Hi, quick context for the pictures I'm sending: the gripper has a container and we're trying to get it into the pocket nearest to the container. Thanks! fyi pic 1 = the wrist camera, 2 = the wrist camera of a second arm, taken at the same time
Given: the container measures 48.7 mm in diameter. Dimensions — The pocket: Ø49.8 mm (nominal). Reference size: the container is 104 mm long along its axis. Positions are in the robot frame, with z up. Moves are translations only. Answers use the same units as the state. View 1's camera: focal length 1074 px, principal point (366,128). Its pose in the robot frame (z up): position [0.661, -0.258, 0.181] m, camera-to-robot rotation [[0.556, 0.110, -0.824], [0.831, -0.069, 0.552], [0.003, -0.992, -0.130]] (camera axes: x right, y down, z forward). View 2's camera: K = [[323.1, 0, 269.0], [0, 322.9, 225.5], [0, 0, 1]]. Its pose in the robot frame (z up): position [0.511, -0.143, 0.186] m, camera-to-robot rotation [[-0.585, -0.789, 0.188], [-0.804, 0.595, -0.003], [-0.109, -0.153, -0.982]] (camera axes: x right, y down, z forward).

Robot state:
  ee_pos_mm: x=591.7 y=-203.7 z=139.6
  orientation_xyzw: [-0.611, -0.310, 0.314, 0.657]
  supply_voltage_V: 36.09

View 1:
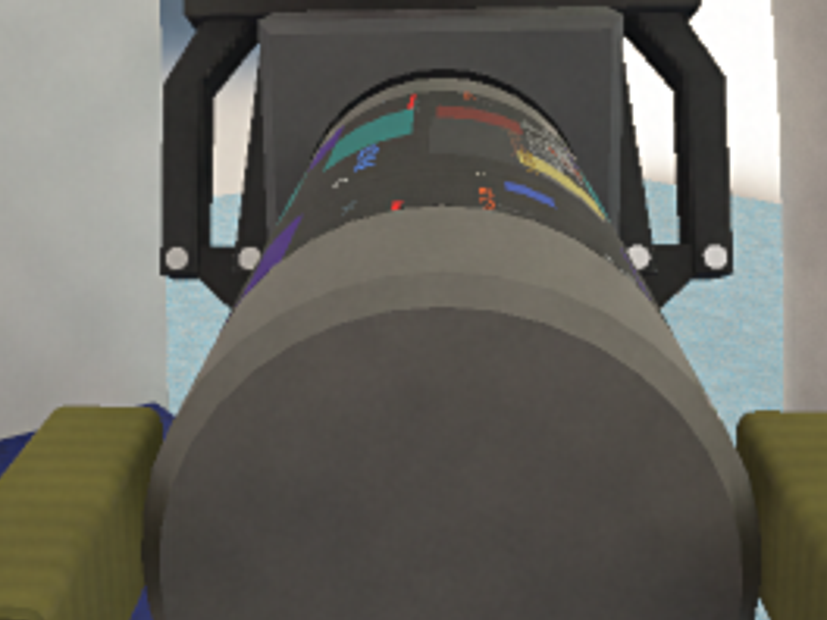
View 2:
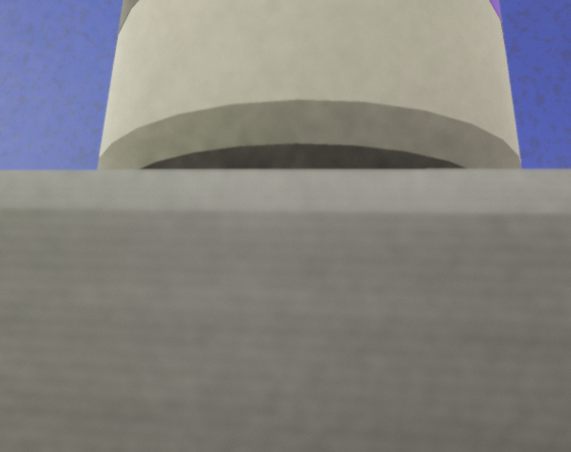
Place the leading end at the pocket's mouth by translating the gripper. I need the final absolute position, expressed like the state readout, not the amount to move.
x=587.4 y=-200.4 z=139.9
